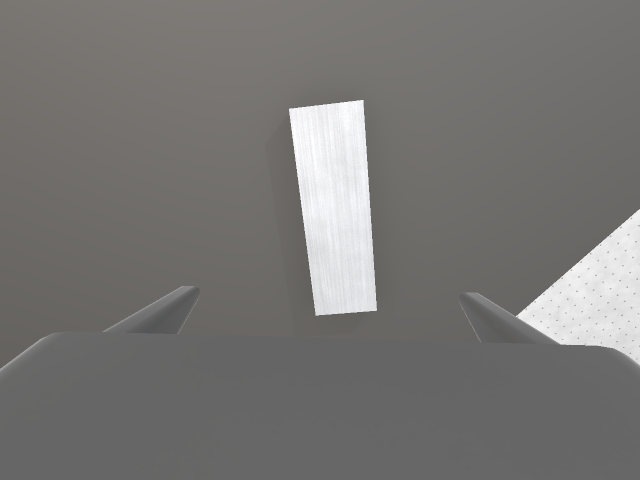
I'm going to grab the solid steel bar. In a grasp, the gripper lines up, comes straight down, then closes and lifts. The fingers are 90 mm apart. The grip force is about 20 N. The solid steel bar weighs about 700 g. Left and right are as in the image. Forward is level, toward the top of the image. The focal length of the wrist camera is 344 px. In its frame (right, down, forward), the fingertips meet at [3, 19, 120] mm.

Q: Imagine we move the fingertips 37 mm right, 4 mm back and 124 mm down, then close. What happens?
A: A finger hits the solid steel bar on the way in.

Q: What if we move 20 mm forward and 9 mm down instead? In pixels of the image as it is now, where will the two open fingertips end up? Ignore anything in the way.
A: [202, 231] and [457, 235]

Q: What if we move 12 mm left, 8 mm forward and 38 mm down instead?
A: [200, 236] and [402, 240]
